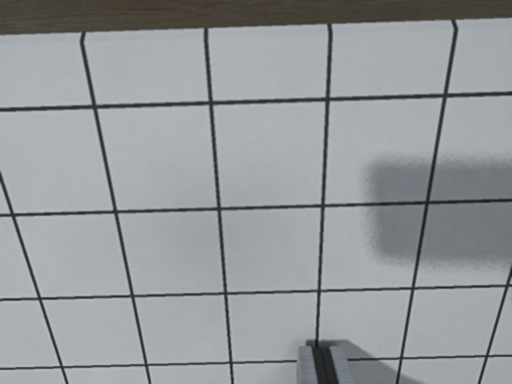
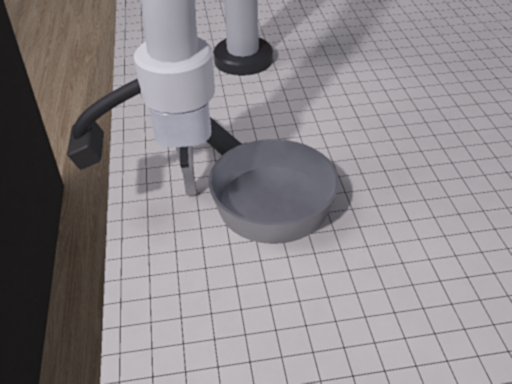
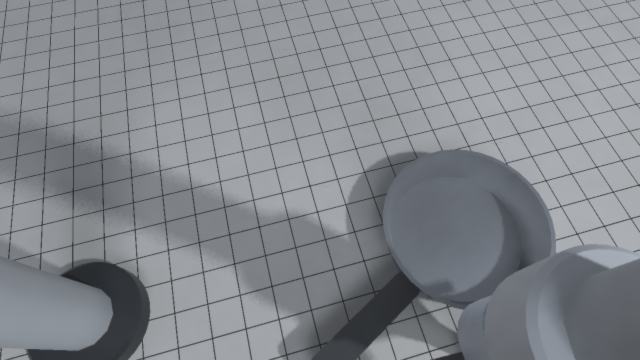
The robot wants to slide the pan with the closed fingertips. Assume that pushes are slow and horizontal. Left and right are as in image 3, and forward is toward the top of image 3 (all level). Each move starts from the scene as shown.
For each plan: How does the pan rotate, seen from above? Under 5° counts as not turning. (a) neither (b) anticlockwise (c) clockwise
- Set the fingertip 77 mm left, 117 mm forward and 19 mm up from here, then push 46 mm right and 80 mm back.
b
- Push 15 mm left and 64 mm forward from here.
c
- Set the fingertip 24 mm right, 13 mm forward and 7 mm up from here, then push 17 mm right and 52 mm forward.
b
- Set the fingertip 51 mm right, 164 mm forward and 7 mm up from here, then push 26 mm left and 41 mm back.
a
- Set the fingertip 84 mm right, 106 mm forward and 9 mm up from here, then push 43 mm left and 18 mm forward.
b
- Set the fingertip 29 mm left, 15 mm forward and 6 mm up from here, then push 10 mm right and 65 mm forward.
c
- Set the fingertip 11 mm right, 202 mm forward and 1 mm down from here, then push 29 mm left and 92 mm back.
b
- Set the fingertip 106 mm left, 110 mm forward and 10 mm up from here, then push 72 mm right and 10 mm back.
a
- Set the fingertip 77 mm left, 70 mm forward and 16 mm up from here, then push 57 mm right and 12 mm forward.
a
